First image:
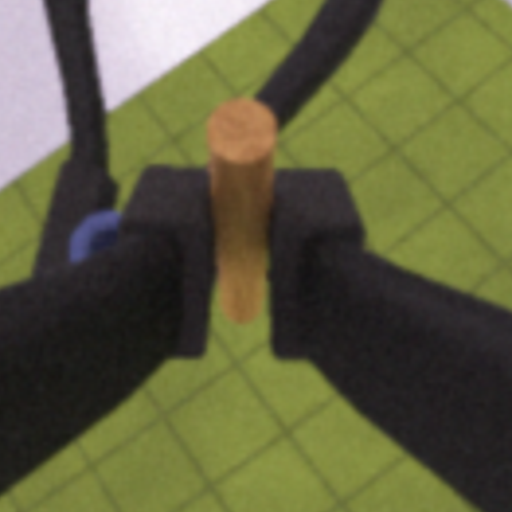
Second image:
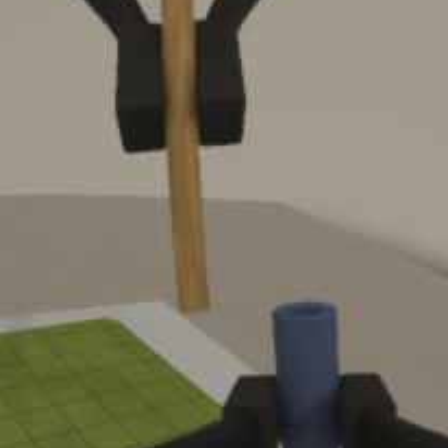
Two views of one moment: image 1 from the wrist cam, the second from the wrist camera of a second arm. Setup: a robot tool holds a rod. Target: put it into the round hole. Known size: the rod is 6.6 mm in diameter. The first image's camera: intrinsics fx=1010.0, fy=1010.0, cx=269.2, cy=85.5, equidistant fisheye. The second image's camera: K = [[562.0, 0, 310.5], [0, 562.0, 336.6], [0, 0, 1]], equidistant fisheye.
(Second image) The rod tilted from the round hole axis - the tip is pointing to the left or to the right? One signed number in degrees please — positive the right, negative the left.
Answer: 0
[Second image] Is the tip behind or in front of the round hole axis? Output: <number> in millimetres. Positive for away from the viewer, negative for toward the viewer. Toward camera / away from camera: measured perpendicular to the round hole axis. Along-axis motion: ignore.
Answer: 6.5
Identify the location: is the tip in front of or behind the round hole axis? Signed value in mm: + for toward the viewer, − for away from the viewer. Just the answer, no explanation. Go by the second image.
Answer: -6.5
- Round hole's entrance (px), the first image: (109, 248)
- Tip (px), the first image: (241, 303)
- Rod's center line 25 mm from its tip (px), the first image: (241, 261)
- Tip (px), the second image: (194, 308)
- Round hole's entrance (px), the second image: (304, 309)
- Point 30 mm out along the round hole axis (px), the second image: (297, 158)
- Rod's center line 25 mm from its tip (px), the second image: (185, 190)
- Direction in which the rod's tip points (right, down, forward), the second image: [0.03, 0.95, 0.31]
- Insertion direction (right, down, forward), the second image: [0.04, 0.95, 0.31]
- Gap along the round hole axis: 0.2 mm
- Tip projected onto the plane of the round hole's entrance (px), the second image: (194, 309)
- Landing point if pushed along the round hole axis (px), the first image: (241, 303)
